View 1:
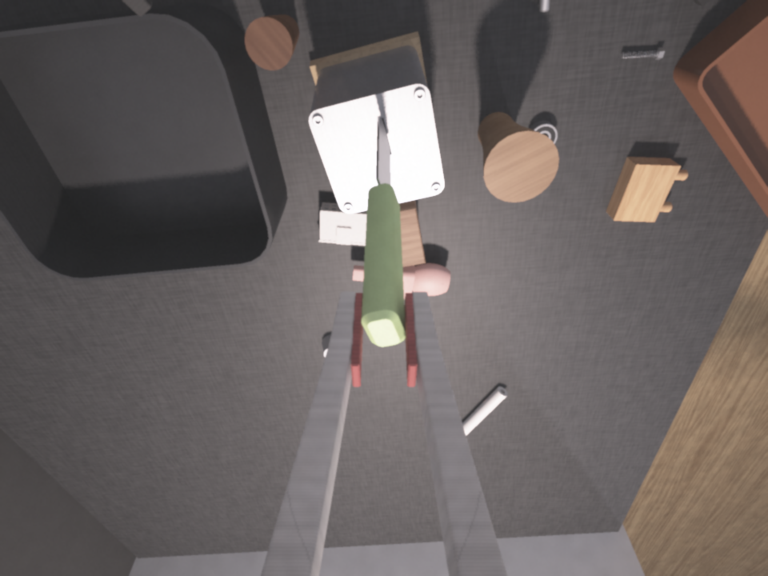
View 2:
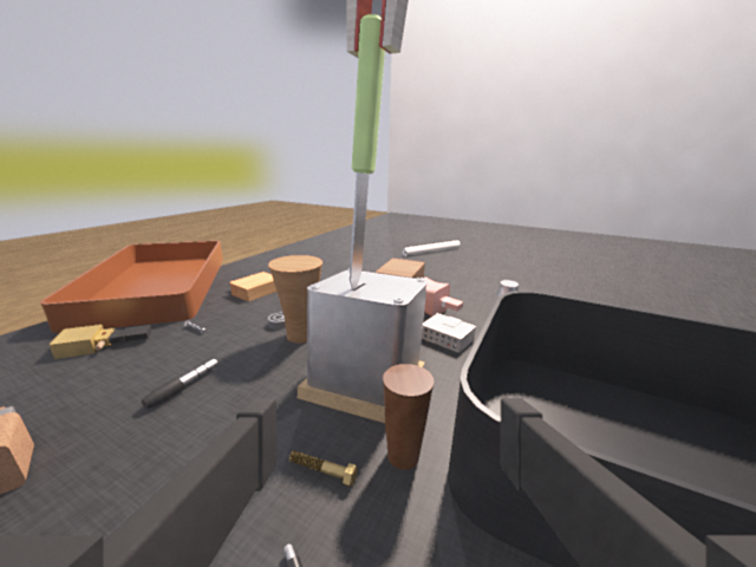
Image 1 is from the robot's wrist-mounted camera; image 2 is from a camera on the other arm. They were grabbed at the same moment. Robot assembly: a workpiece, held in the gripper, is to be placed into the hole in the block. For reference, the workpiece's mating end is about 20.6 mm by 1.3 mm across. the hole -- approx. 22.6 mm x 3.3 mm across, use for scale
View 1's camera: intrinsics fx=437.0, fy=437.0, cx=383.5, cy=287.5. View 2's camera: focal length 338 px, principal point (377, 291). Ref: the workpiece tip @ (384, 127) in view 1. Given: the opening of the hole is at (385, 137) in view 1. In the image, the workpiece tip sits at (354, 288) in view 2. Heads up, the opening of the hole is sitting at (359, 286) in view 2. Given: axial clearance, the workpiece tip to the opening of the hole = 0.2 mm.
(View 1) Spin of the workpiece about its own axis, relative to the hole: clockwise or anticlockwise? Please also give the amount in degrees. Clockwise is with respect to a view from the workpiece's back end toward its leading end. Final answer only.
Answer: Anticlockwise, 4 degrees

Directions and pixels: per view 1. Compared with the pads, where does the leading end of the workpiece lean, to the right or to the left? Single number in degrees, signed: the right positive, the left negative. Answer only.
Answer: 0

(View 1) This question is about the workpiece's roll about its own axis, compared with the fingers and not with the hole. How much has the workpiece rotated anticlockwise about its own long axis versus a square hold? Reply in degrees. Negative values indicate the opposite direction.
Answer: 17

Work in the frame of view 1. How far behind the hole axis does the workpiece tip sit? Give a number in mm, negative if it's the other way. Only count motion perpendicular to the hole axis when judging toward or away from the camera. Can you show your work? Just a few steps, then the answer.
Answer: View 1: leading end at (384, 127), hole at (385, 137)
View 2: leading end at (354, 288), hole at (359, 286)
Let g be the gap along the axis, d the offset away from view 1's camera, and s the offset to the right in view 1
s ≈ -0.2 mm
In view 1 it looks -5.4 mm out along the axis: 0.42 g + 0.91 d = -5.4
In view 2 it looks -1.2 mm out along the axis: 0.96 g + 0.23 d + 0.14 s = -1.2
Solving: g = 0.2 mm, d = -6.0 mm
Final answer: -6.0

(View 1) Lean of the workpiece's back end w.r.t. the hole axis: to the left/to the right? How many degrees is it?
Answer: Left, 2 degrees

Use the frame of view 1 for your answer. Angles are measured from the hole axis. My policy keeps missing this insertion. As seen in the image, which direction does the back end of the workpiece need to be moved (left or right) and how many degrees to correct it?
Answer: Right, 2 degrees
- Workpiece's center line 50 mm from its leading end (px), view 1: (384, 172)
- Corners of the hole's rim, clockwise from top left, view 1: (377, 119), (383, 117), (392, 154), (386, 155)
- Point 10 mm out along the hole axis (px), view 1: (385, 145)
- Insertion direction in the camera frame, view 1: [-0.04, -0.69, 0.72]
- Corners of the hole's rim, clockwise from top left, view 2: (350, 290), (363, 282), (367, 283), (354, 291)
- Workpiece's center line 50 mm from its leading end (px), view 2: (360, 212)
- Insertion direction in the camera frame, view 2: [-0.06, 0.96, 0.28]
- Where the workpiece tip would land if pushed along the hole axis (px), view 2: (354, 288)
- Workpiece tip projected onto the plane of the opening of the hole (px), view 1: (383, 127)
